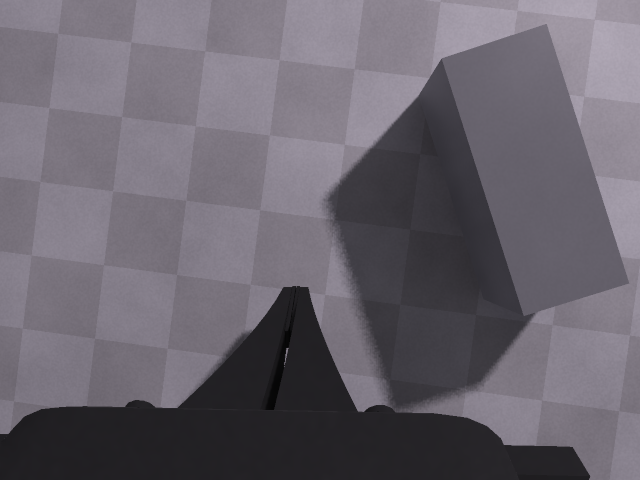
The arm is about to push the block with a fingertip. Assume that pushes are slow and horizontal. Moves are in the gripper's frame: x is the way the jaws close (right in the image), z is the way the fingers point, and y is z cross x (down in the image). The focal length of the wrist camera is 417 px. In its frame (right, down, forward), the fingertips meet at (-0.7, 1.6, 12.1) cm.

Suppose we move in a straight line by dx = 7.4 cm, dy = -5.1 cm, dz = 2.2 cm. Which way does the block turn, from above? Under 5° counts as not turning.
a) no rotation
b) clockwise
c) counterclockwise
b

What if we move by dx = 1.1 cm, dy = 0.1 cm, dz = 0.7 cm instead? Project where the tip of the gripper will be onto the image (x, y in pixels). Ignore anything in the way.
(334, 284)

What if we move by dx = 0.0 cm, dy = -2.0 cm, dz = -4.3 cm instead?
(271, 325)

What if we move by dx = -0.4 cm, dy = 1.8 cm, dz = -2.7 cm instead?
(271, 413)
